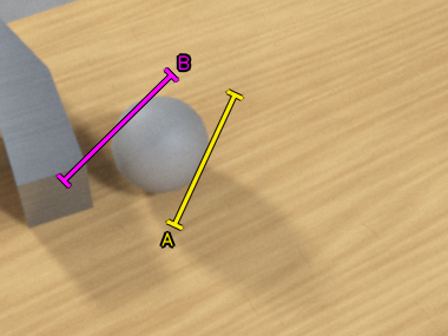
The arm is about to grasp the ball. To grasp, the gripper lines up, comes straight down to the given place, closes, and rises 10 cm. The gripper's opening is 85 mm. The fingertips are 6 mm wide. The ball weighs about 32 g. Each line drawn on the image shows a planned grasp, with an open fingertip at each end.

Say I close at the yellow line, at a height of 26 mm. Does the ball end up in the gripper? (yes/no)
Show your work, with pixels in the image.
Open fingertips: (174, 224) and (234, 94)
Way in: clear.
The fingers overlap it by 7 mm from their tips.
They meet a corner or a slope.
That's too steep for friction to hold.
Answer: no
